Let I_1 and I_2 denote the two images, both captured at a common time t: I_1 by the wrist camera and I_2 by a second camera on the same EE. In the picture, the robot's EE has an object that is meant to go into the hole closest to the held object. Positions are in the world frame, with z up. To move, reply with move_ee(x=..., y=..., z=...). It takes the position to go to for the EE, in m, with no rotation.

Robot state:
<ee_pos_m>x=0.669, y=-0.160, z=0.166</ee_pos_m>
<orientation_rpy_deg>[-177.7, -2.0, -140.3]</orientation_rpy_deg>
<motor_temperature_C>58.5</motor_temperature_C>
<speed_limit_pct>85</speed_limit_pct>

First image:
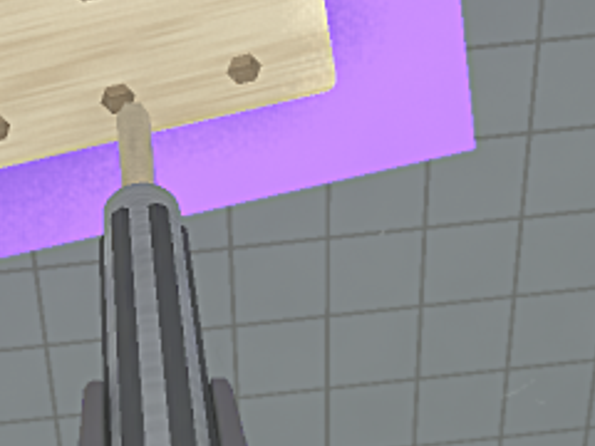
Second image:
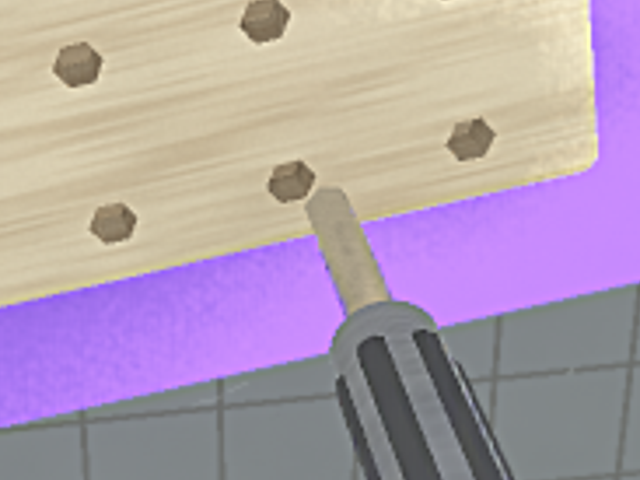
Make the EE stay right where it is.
move_ee(x=0.669, y=-0.160, z=0.166)

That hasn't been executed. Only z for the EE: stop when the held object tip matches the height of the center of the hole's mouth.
move_ee(x=0.669, y=-0.160, z=0.154)
